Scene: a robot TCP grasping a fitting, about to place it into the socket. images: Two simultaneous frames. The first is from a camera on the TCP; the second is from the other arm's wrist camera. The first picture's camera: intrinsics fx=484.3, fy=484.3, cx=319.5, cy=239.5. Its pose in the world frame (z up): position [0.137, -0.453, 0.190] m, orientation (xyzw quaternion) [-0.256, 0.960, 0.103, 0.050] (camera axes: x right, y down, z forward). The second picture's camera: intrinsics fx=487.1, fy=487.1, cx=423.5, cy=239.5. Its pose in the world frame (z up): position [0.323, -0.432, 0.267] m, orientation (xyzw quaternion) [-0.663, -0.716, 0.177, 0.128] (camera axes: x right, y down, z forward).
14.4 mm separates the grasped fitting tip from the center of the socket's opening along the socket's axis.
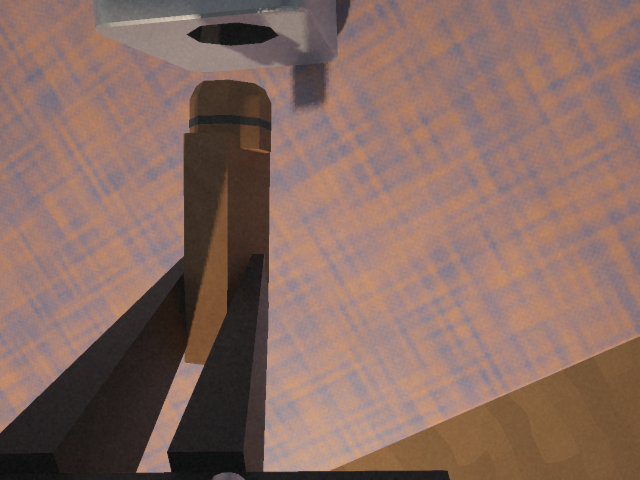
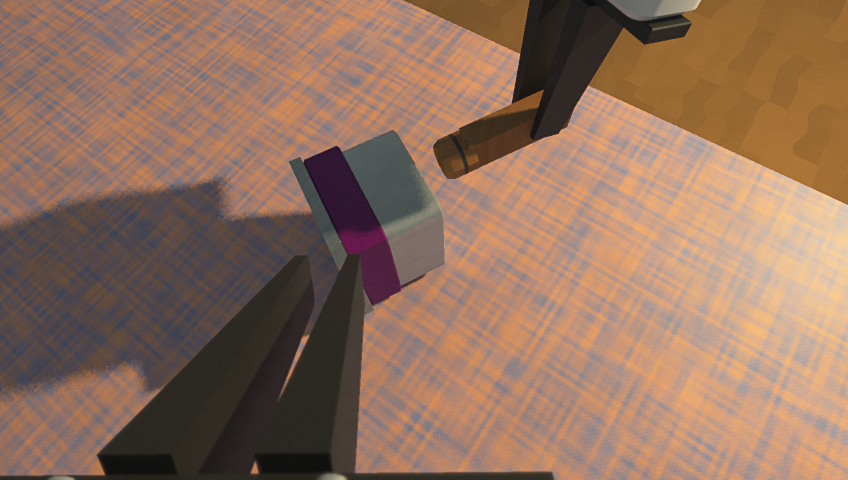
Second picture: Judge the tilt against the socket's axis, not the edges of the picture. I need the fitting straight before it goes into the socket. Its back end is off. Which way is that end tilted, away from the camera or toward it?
Toward the camera.
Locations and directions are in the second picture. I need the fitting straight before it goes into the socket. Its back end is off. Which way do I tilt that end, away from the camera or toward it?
Away from the camera.
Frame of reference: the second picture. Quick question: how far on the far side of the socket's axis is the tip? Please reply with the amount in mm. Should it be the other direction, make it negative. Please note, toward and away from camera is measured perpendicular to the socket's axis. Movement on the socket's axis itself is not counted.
-4.4
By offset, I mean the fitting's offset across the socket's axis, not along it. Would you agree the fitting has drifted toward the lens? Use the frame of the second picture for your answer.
Yes
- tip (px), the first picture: (230, 87)
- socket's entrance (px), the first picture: (233, 35)
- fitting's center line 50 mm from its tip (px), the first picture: (230, 272)
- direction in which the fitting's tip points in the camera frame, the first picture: [0.02, -1.00, -0.09]
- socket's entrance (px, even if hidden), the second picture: (415, 178)
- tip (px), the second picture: (440, 162)
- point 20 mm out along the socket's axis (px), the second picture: (449, 163)
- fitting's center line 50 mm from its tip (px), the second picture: (528, 121)
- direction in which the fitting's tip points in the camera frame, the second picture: [-0.91, 0.42, -0.05]
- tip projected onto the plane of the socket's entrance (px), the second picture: (414, 173)
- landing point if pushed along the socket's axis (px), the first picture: (226, 30)
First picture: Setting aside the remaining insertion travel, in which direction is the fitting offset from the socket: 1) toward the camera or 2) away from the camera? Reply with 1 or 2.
1
